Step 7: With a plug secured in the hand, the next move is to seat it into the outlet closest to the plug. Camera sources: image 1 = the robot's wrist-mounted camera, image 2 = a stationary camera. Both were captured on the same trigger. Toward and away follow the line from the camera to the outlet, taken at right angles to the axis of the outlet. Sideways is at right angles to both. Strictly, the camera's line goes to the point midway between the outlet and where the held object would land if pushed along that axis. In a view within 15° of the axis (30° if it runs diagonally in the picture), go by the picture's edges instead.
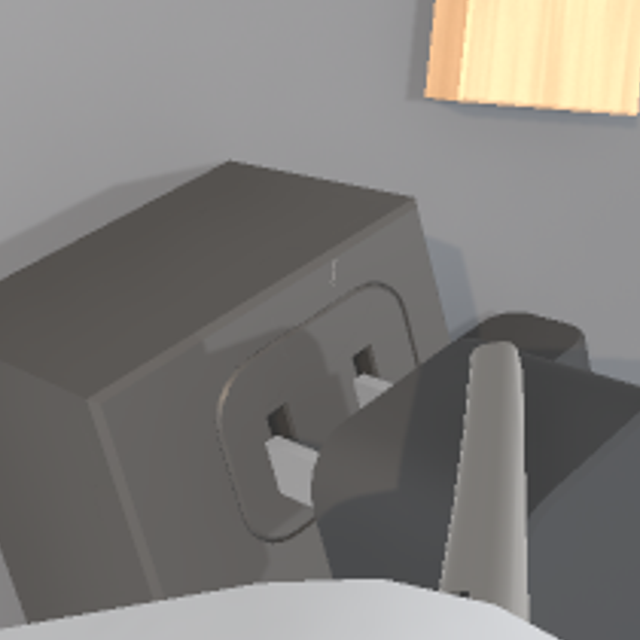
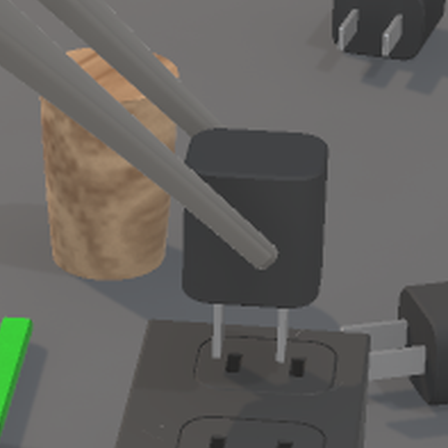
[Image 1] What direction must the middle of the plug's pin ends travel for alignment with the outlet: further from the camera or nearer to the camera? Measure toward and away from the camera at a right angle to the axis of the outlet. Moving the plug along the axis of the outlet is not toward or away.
Further
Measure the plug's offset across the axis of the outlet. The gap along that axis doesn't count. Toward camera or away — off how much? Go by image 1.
2 mm toward the camera.
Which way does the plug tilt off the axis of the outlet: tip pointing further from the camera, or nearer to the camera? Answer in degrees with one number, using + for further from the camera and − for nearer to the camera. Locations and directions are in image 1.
0
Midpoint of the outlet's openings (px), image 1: (328, 408)
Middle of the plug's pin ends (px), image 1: (320, 430)
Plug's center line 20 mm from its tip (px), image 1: (445, 480)
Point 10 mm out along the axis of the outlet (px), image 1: (387, 430)
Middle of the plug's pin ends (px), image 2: (249, 353)
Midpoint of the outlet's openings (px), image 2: (265, 364)
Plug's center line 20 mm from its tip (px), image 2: (253, 262)
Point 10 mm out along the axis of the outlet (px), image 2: (267, 320)
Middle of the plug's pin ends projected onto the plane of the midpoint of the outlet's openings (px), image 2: (249, 364)
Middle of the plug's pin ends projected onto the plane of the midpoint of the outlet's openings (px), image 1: (306, 425)
